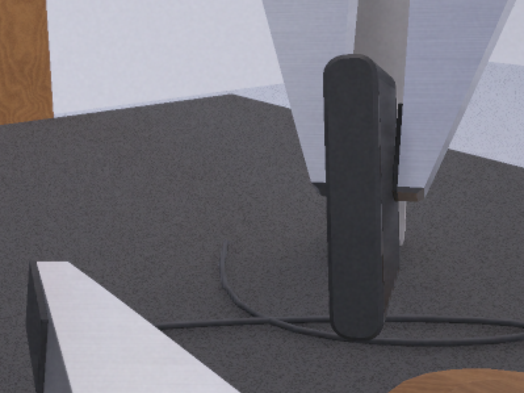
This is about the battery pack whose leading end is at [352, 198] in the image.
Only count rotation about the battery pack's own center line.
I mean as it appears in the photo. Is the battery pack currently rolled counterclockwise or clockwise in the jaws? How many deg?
counterclockwise, 4°

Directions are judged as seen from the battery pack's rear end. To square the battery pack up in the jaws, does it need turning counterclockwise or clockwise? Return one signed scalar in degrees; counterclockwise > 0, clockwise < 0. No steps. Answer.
4

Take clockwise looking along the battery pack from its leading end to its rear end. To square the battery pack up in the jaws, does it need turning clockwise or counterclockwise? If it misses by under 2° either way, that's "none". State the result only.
clockwise
